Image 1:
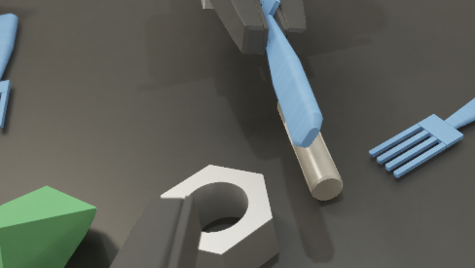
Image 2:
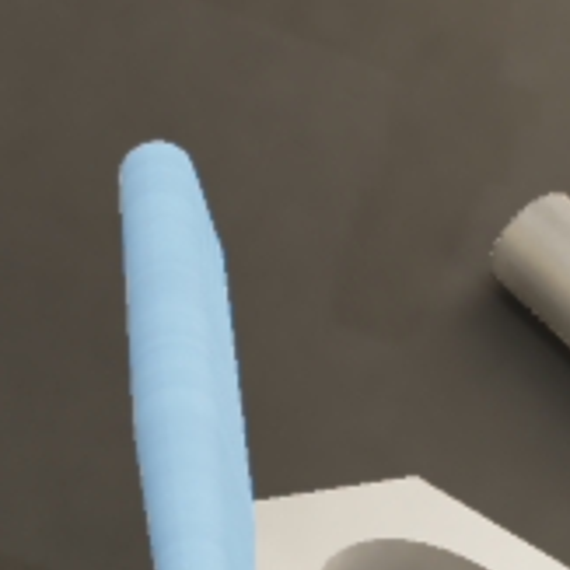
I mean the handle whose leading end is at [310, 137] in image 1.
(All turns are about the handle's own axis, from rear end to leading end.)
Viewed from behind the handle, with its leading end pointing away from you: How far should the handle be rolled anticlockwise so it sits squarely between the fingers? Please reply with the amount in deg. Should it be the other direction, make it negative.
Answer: -20

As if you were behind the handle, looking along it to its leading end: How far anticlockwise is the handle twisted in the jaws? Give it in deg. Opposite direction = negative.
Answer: 20
